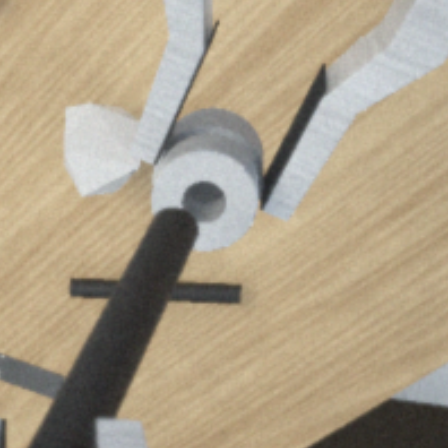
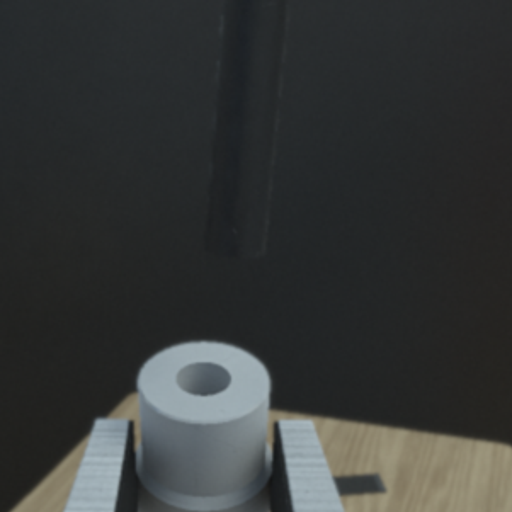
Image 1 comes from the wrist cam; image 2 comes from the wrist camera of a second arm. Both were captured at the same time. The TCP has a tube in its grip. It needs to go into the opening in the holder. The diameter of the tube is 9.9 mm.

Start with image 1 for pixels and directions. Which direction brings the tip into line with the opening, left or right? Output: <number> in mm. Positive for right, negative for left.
4.8
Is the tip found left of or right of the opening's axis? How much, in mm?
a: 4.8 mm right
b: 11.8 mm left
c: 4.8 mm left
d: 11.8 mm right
c
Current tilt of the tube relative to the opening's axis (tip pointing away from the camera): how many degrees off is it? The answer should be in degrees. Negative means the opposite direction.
-12
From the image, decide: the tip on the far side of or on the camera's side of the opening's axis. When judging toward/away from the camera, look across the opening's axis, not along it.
Camera's side
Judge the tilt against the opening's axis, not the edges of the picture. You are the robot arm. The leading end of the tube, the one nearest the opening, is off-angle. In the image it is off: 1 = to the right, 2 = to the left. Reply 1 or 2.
1
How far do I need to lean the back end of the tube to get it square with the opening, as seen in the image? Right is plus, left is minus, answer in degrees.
7°
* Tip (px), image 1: (175, 228)
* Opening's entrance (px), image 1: (203, 202)
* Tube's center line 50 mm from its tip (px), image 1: (102, 374)
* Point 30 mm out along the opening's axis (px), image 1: (196, 245)
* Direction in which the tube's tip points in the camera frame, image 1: [0.37, -0.50, 0.78]
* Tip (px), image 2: (234, 250)
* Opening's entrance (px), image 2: (203, 378)
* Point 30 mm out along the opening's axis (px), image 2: (203, 230)
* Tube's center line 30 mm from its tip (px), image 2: (251, 58)
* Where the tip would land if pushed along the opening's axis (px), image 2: (231, 379)
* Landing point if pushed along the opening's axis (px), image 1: (184, 192)
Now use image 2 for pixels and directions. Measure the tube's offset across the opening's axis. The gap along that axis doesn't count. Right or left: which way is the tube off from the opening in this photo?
It's off to the right.
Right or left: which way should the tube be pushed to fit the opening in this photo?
It should be pushed to the left.
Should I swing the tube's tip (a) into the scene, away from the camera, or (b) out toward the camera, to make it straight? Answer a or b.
a
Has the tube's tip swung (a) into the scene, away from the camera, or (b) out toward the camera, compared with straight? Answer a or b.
b
